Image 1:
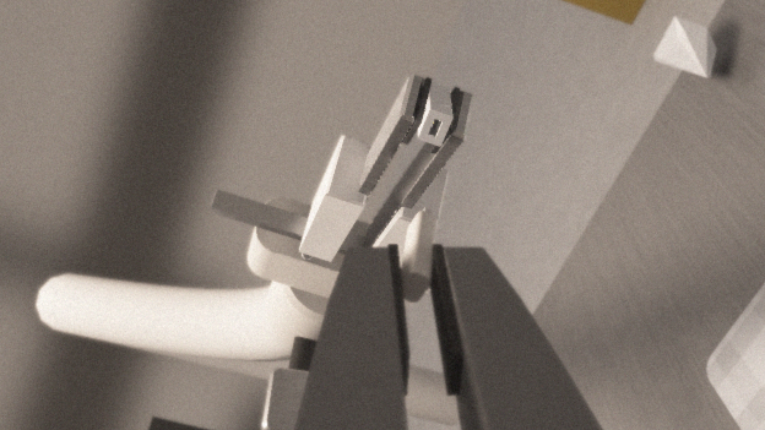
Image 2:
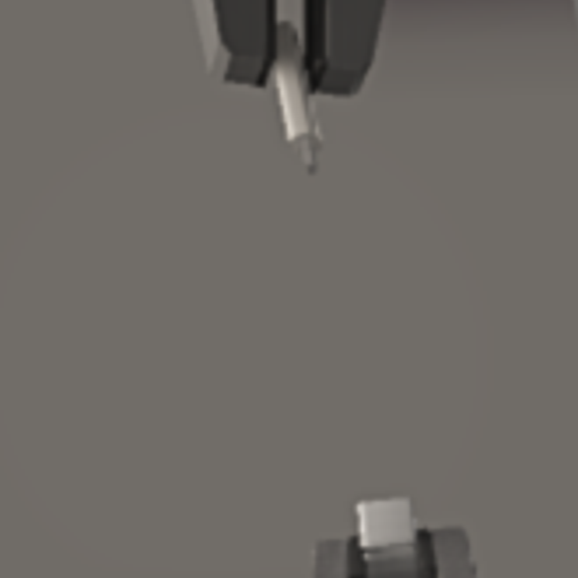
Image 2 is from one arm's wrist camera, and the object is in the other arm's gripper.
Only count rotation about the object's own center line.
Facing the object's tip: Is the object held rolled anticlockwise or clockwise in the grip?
anticlockwise
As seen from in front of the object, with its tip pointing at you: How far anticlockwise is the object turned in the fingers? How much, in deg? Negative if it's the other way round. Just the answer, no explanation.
26
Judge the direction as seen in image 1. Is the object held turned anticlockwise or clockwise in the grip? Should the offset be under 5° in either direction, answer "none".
clockwise
